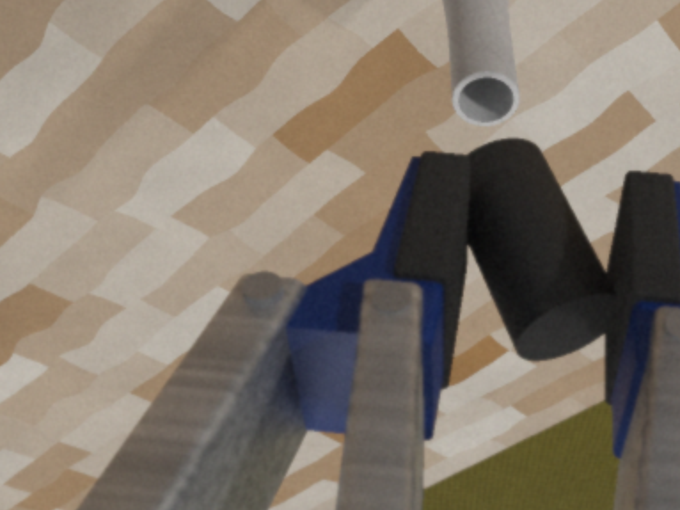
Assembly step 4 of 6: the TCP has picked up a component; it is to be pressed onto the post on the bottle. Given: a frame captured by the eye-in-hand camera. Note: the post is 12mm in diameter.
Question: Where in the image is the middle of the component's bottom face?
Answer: (494, 174)
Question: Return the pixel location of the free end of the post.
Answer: (486, 100)
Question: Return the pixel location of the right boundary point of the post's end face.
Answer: (519, 97)
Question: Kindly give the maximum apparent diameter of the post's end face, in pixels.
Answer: 67
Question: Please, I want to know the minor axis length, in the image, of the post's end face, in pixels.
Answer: 54
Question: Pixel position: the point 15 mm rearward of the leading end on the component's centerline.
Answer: (530, 247)
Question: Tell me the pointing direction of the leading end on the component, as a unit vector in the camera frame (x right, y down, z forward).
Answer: [-0.38, -0.80, 0.47]
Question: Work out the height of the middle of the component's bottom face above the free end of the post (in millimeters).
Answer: 21.5
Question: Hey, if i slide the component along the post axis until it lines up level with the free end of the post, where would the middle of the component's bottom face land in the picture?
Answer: (485, 90)
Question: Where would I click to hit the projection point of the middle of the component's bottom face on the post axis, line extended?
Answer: (494, 184)
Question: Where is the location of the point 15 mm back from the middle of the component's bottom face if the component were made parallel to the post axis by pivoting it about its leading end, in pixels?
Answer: (501, 243)
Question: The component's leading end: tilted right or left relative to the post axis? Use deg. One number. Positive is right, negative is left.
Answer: -16
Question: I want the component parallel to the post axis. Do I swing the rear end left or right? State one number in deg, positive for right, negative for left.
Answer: -16
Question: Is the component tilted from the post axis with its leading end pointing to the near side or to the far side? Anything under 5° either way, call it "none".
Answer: near side
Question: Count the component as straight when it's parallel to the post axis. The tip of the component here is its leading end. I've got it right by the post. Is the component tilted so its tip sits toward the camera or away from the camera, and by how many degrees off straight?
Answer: Tip toward the camera, 10°
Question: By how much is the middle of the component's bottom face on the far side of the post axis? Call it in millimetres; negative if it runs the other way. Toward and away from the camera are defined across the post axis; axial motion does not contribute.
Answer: -2.2
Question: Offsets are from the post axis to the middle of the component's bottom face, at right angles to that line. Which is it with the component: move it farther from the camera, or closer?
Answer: Move it farther from the camera, 2.2 mm.
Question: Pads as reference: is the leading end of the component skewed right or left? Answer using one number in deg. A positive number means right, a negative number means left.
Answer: -27
